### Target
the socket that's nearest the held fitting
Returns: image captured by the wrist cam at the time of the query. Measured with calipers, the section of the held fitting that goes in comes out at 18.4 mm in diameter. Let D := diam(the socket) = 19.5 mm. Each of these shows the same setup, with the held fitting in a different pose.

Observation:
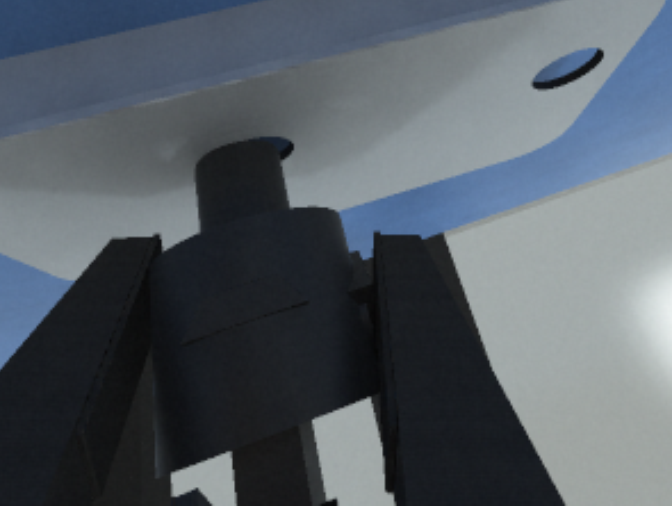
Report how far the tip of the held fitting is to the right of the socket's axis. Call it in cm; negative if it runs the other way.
-0.33

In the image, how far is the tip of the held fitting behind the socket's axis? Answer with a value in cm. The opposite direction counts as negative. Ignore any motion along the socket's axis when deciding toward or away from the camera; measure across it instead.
-0.28

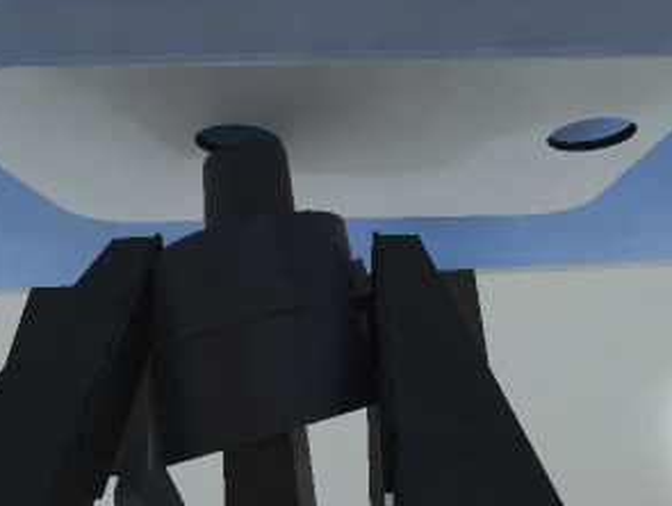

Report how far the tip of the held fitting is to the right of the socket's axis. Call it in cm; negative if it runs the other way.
0.20

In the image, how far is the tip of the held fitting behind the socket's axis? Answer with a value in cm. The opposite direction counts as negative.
-0.14

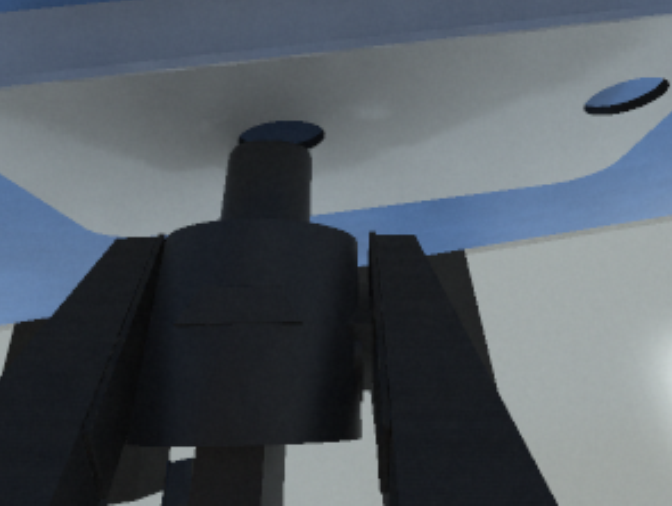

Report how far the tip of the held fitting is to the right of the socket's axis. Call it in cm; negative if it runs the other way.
-0.25

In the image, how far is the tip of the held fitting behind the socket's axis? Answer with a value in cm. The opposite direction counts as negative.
0.19

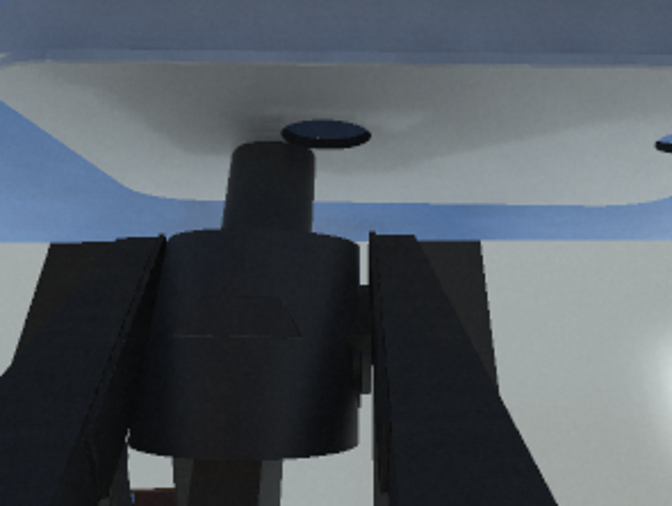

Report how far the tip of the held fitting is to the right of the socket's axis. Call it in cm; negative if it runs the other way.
-1.09

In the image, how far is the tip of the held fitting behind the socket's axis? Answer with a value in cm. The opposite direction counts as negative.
0.61

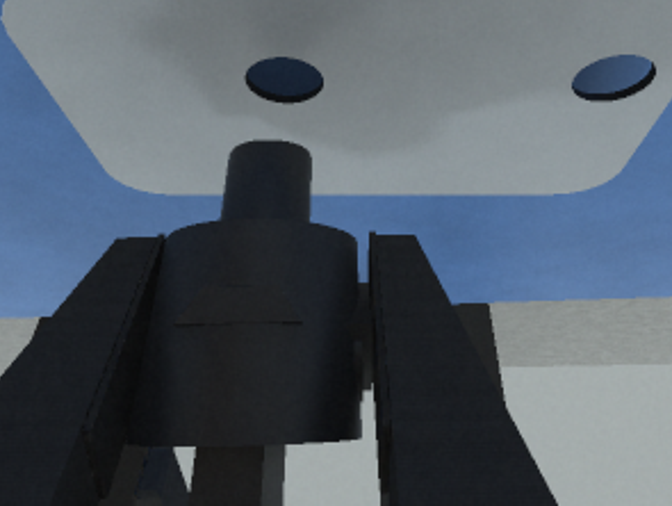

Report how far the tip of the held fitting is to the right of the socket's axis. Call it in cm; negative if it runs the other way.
-0.10

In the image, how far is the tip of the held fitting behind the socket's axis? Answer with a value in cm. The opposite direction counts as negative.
0.15

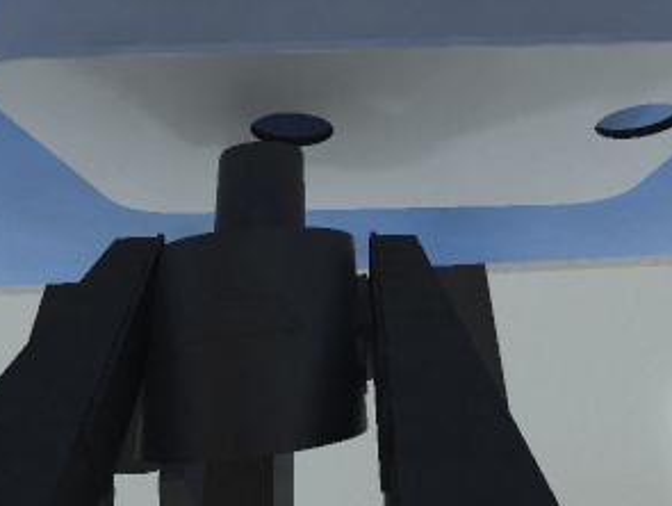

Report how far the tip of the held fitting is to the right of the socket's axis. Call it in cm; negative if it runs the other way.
-0.64

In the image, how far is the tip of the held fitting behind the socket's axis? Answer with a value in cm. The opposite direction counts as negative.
-0.24

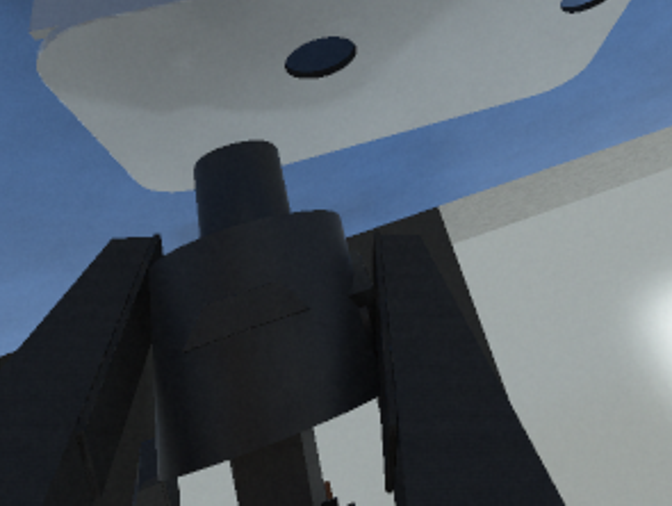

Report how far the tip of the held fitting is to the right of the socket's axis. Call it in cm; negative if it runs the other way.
-2.44

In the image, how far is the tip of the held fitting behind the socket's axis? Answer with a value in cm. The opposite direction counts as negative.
-0.49

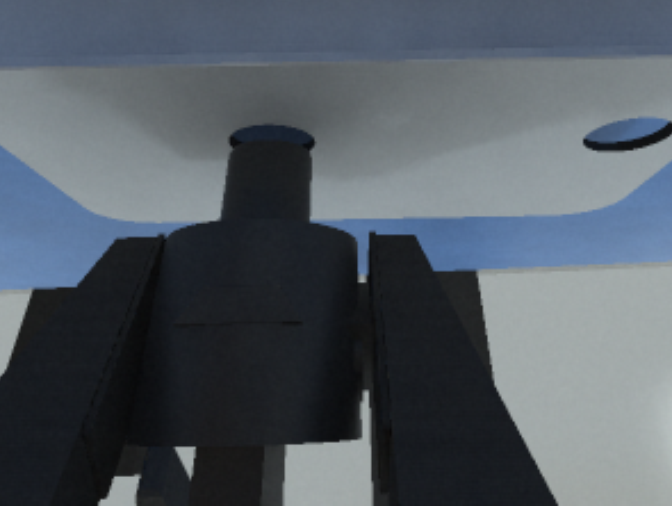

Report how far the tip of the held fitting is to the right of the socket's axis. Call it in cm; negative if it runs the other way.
0.00

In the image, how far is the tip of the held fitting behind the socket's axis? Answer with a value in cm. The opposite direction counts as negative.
0.00
